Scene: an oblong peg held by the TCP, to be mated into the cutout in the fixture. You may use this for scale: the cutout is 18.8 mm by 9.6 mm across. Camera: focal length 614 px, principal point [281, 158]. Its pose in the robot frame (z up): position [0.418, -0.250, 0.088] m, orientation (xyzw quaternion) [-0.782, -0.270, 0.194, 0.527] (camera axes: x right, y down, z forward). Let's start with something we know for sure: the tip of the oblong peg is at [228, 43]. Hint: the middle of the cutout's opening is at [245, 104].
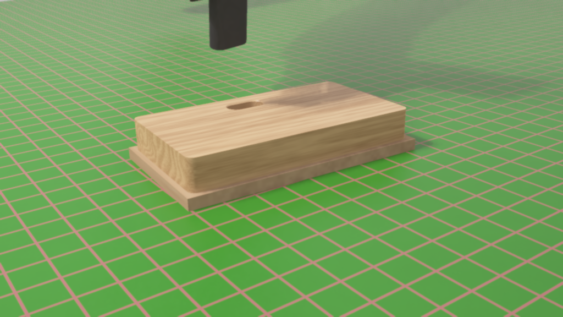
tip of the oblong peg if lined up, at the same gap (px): [242, 42]
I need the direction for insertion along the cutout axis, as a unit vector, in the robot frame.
[0.00, 0.00, -1.00]
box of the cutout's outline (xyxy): [226, 100, 263, 109]
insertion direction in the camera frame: [0.02, 0.93, 0.37]
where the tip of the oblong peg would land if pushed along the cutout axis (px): [231, 106]
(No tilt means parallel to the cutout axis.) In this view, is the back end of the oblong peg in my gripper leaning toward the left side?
No
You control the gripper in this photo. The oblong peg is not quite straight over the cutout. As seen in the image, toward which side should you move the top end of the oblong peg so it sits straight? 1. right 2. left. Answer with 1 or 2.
2
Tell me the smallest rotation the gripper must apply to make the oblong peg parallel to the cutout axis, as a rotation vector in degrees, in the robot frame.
[-9, -13, 0]
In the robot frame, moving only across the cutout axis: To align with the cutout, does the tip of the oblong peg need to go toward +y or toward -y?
+y
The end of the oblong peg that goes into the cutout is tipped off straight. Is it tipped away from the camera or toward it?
away
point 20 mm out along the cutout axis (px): [243, 63]
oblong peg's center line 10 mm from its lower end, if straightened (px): [227, 21]
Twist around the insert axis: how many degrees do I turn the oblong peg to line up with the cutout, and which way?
5.2°, clockwise
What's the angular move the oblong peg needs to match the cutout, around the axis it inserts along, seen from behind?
5.2 degrees clockwise
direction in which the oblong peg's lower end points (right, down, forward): [-0.05, 0.80, 0.60]
